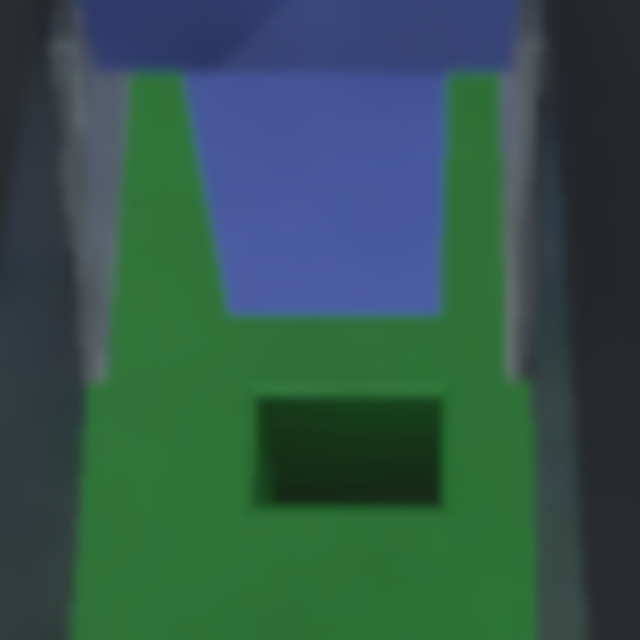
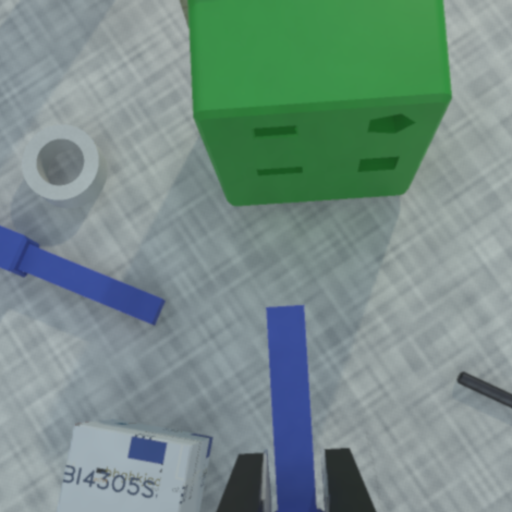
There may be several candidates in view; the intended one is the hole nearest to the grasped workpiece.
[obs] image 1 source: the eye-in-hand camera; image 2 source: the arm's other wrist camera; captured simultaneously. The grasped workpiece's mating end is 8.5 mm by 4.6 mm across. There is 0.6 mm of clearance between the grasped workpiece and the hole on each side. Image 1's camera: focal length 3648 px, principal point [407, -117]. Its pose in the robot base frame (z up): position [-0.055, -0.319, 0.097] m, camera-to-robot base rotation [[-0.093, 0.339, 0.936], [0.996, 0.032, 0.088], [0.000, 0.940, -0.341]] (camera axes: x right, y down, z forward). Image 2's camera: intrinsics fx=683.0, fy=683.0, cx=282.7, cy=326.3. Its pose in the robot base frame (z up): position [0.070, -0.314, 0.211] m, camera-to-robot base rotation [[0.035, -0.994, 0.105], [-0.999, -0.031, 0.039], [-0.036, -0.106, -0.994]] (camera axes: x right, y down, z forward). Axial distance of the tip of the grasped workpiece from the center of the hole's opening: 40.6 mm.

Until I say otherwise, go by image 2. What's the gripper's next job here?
It's lined up and straight, so slide it straight in.
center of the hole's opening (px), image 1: [348, 448]
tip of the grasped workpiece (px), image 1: [334, 260]
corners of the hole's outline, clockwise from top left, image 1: [255, 392], [441, 392], [442, 504], [253, 504]
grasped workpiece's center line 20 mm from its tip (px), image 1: [324, 124]
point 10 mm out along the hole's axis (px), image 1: [345, 408]
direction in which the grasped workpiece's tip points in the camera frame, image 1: [0.00, 0.34, 0.94]
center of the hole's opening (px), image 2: [275, 132]
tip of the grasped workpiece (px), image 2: [285, 307]
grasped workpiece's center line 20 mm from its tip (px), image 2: [290, 397]
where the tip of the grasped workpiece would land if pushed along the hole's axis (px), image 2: [275, 132]
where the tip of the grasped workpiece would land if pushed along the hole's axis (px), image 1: [349, 452]

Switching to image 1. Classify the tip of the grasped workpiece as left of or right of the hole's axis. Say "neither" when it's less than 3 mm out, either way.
neither
